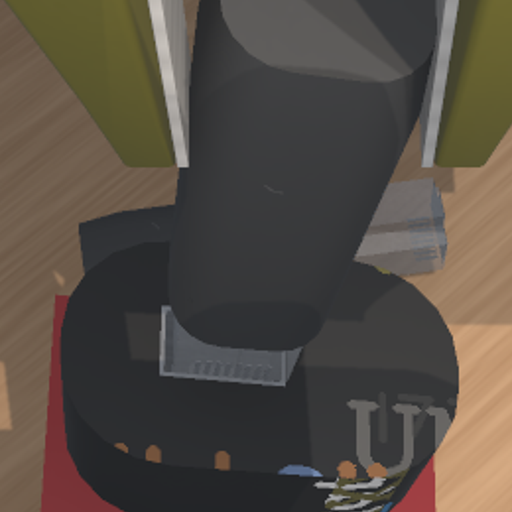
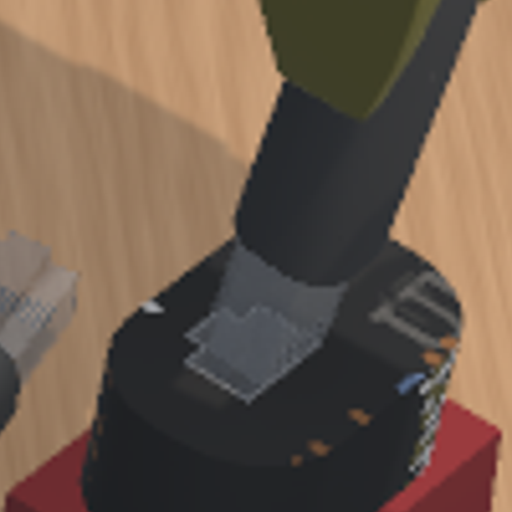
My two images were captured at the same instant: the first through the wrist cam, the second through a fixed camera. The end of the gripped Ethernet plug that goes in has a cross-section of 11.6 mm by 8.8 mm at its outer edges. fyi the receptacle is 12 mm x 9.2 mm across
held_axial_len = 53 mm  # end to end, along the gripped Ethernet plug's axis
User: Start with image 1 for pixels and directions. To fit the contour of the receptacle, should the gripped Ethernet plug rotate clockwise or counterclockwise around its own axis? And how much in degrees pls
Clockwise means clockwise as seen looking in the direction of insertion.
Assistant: clockwise, 1 degree
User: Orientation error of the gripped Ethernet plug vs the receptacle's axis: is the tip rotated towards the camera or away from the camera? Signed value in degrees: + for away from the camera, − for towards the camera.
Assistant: 6
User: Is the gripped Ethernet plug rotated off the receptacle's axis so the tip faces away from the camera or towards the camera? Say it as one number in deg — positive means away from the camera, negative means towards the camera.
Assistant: 6
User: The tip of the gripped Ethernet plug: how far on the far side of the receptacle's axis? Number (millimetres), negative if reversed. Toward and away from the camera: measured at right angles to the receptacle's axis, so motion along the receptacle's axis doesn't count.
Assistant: -1
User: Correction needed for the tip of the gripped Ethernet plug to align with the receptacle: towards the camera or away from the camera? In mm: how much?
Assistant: away, 1 mm
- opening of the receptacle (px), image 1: [223, 346]
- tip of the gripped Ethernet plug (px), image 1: [230, 347]
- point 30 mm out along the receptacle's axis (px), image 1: [263, 158]
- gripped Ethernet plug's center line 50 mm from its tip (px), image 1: [320, 22]
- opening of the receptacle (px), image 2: [253, 352]
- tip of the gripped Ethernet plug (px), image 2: [266, 342]
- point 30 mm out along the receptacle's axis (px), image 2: [308, 115]
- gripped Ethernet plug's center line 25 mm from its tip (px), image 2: [335, 160]
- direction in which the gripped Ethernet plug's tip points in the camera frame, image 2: [-0.20, 0.77, 0.60]
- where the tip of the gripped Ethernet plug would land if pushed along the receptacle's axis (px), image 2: [263, 354]
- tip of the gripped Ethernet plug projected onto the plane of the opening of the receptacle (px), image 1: [229, 354]
